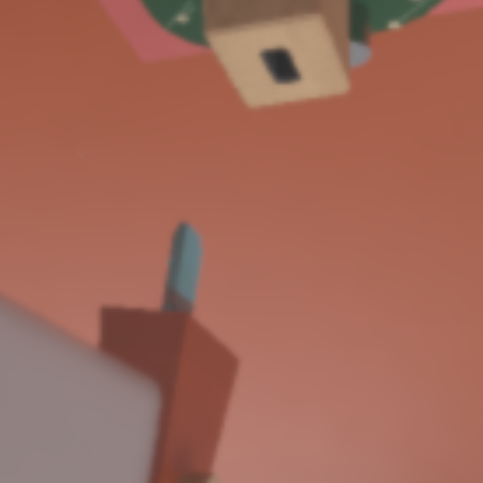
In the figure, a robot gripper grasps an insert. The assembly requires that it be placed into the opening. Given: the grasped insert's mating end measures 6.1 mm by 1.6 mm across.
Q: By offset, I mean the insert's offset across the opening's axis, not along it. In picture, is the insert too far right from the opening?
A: No
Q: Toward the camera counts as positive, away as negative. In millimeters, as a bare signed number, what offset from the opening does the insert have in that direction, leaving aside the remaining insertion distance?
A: -16
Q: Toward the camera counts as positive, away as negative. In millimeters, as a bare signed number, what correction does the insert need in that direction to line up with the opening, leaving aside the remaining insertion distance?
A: 16
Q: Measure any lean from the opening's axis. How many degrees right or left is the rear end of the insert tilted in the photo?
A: 11.5° left.
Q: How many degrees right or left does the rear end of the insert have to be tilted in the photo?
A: 11.5° right.
